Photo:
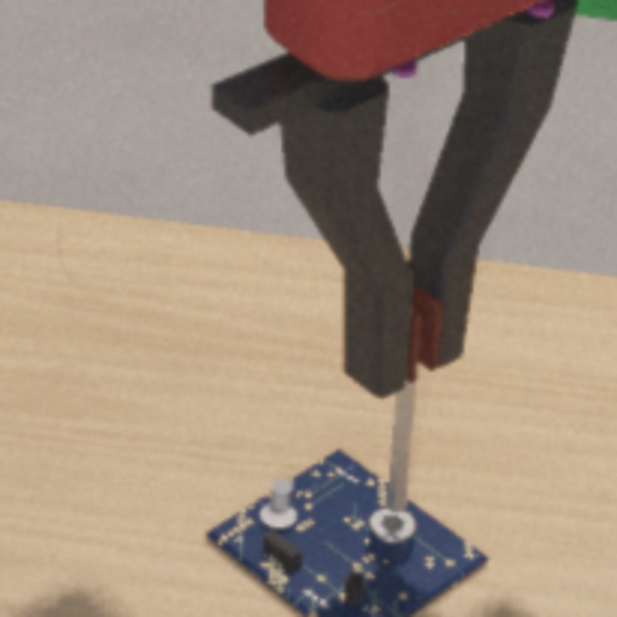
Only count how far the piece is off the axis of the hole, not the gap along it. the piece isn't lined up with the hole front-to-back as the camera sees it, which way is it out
forward, toward the camera
